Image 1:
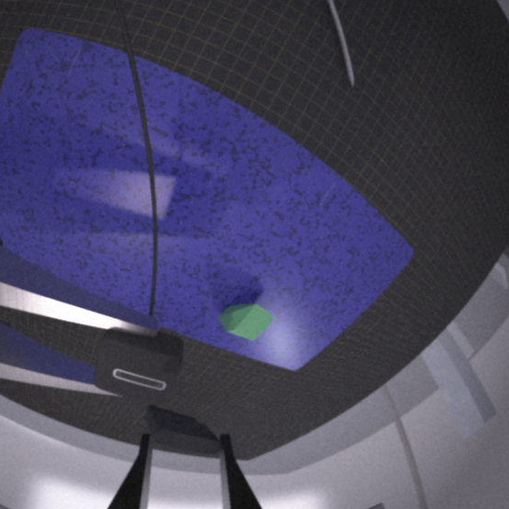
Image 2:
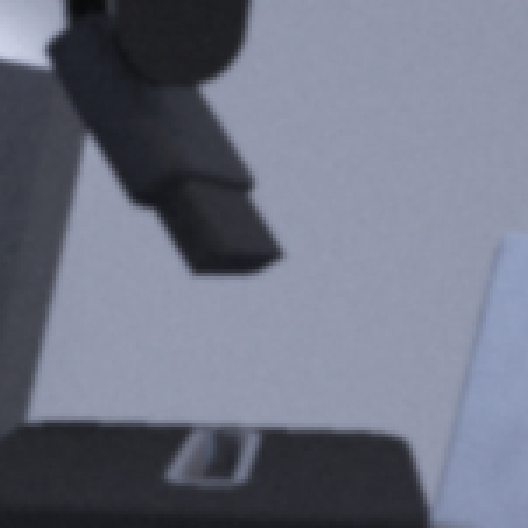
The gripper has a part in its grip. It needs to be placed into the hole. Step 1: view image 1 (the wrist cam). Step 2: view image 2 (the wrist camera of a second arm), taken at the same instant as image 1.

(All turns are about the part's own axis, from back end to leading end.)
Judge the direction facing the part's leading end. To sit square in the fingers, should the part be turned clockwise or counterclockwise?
clockwise
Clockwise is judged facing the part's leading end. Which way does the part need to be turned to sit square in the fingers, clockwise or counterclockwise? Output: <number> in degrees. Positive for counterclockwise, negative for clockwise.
-25
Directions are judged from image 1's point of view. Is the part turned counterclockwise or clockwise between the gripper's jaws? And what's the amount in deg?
clockwise, 25 degrees
